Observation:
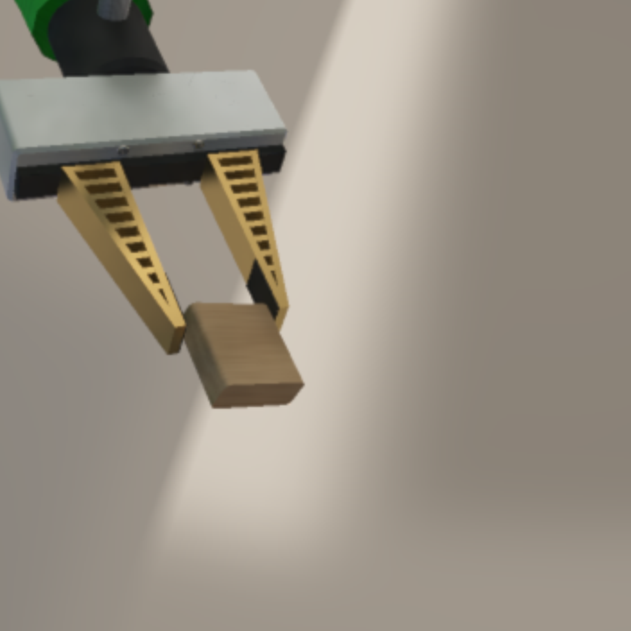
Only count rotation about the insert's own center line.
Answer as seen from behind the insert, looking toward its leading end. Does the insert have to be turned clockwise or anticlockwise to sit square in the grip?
Clockwise
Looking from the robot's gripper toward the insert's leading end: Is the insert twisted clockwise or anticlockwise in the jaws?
Anticlockwise
